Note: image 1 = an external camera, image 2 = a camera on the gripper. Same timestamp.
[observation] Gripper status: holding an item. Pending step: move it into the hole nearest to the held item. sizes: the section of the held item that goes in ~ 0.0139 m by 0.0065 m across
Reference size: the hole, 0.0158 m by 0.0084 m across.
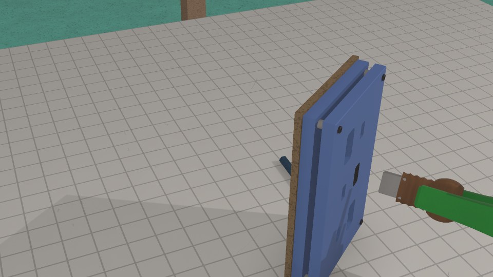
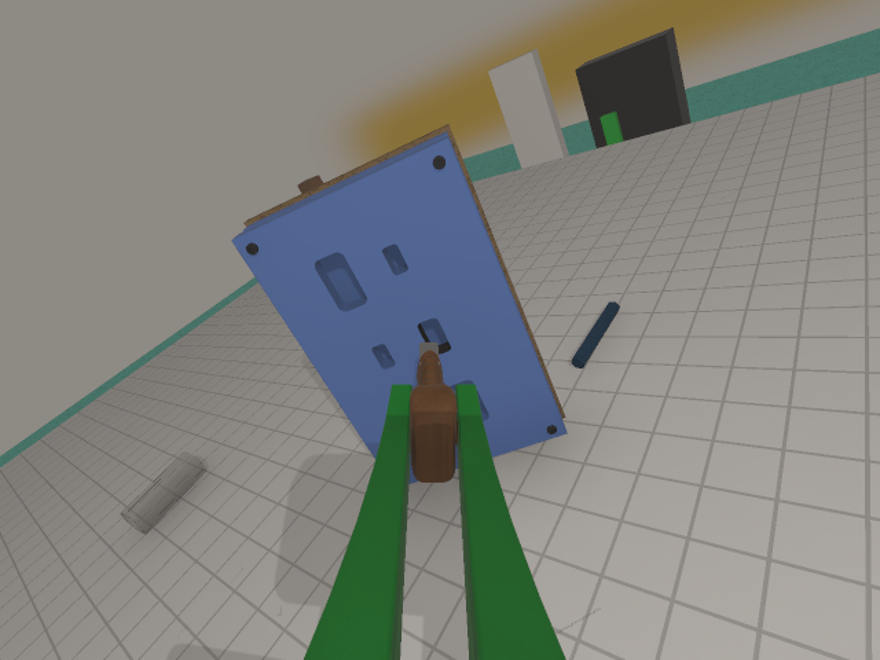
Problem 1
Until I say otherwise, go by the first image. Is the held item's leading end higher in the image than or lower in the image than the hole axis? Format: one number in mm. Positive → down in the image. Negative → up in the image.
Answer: -0.7
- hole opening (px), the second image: (434, 337)
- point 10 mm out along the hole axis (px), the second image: (434, 350)
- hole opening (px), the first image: (356, 174)

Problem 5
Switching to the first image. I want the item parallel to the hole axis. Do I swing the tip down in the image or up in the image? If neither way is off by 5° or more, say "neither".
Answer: neither
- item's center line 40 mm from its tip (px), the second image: (433, 433)
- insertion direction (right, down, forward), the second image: [0.01, -0.46, 0.89]
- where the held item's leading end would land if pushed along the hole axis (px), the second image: (429, 334)
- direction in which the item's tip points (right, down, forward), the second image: [-0.02, -0.45, 0.89]

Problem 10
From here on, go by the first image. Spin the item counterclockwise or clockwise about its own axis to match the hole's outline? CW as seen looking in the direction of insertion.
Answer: counterclockwise

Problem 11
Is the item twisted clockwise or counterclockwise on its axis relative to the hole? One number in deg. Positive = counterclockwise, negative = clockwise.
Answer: -24
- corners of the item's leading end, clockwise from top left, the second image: (419, 342), (437, 342), (437, 374), (420, 374)

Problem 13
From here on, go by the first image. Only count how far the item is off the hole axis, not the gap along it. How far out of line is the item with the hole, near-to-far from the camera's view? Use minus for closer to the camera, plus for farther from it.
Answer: -2.3 mm

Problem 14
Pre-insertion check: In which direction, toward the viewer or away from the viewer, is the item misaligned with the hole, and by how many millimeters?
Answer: Toward the viewer, 2.3 mm
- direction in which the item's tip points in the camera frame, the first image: [-0.89, -0.26, 0.38]

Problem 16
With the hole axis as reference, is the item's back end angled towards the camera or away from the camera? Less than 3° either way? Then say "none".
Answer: none
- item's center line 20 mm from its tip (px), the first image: (413, 190)
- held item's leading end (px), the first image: (381, 181)
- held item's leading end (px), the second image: (428, 358)
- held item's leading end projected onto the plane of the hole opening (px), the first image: (355, 173)

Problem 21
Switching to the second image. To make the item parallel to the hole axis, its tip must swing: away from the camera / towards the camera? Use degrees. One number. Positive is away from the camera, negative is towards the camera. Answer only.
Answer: -1

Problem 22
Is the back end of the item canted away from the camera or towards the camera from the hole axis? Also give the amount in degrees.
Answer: towards, 1°
